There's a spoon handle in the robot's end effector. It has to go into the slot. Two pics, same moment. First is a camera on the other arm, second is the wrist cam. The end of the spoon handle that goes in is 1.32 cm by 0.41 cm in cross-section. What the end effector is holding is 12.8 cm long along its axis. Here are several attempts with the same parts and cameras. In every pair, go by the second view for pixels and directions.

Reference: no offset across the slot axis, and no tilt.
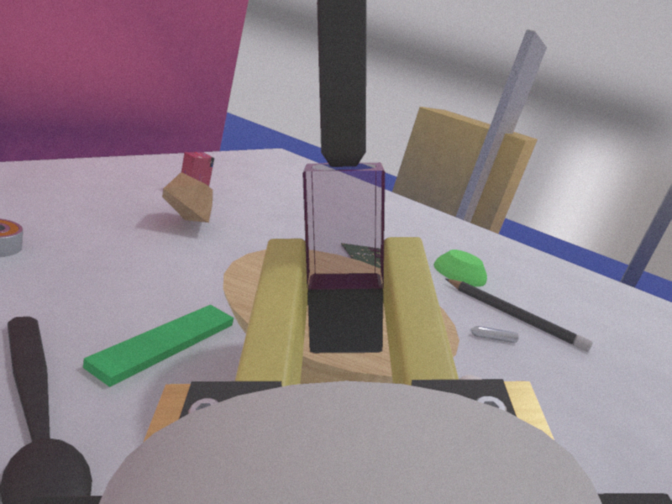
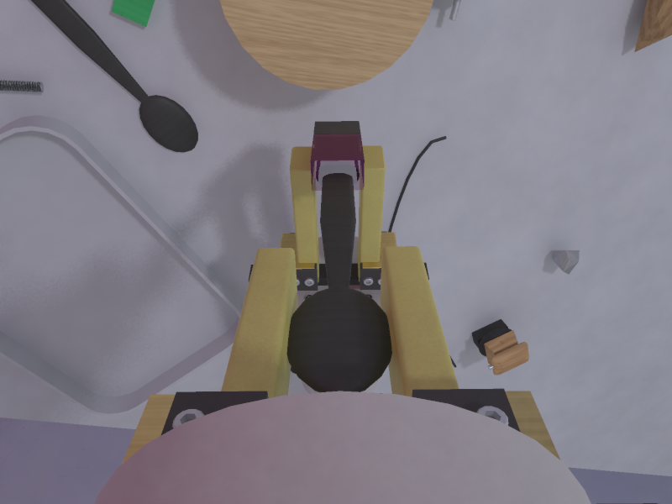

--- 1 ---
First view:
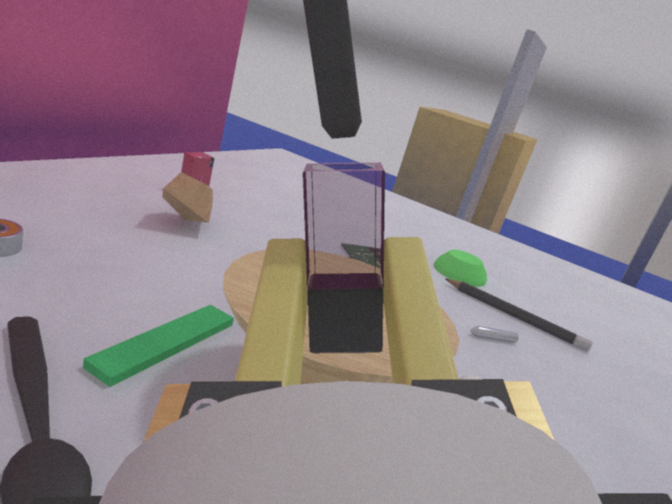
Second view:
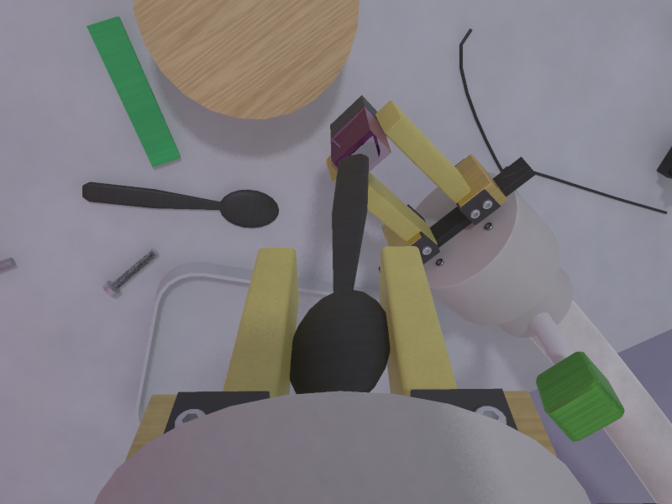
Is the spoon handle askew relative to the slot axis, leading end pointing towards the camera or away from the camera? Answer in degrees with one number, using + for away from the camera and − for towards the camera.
-4.6

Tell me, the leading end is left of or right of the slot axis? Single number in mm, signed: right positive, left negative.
-3.1

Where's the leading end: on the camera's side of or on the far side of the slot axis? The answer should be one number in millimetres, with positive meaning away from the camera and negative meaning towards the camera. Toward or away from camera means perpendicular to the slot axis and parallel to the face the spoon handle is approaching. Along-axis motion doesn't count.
-4.5

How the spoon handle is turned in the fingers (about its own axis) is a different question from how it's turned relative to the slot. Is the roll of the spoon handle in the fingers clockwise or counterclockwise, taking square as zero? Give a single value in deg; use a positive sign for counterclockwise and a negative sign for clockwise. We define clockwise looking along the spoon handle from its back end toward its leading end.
+14.8

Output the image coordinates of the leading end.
[353, 157]

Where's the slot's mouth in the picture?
[361, 159]
